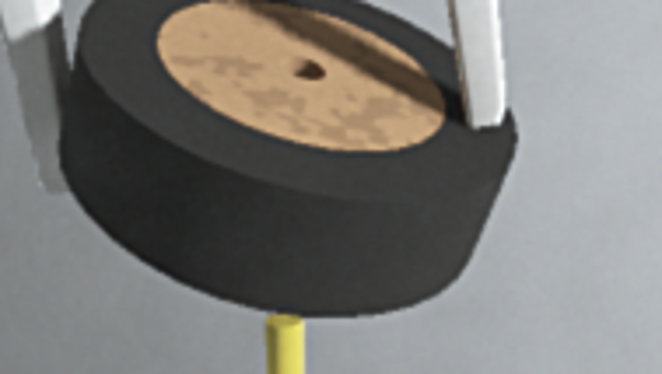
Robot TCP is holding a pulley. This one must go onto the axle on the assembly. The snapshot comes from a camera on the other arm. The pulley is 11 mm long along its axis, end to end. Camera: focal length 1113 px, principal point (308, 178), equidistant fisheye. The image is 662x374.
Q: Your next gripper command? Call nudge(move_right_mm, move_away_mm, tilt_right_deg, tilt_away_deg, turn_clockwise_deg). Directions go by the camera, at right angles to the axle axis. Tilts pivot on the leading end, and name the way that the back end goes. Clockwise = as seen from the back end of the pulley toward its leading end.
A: nudge(1.2, -1.5, -14, 17, 0)
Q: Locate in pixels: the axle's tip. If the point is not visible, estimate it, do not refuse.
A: (283, 320)
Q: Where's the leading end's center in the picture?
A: (269, 182)
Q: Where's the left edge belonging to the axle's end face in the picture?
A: (265, 320)
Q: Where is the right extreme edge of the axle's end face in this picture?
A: (302, 319)
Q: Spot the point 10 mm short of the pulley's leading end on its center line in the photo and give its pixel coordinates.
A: (299, 83)
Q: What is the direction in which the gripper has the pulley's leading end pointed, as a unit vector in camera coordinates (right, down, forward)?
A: [-0.26, 0.82, 0.52]
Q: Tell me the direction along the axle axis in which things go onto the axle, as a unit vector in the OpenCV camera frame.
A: [0.00, 0.96, 0.27]
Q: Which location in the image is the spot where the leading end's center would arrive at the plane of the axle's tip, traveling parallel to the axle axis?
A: (270, 313)
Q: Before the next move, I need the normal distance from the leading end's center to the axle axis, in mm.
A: 2 mm
